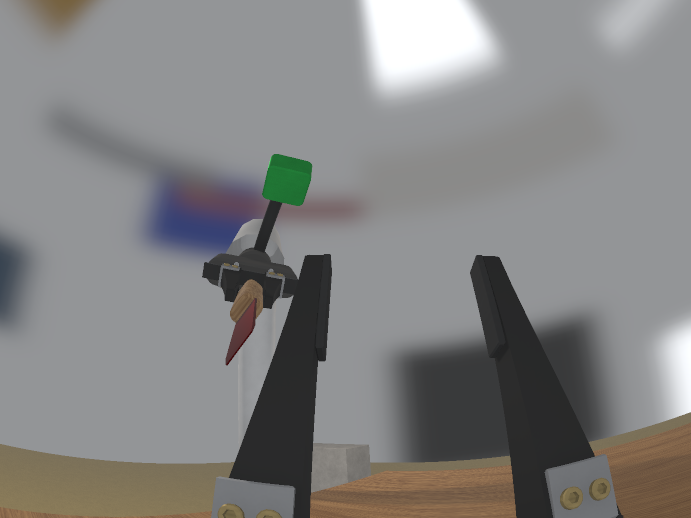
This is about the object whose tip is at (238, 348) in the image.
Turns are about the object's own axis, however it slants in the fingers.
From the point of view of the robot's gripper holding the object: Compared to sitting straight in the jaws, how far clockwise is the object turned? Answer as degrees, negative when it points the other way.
-27
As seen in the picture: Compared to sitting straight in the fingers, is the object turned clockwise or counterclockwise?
clockwise
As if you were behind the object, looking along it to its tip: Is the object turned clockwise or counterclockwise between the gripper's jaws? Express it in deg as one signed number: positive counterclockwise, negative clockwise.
+27
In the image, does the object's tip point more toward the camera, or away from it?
toward
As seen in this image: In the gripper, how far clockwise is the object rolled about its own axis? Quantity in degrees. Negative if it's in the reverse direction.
+27
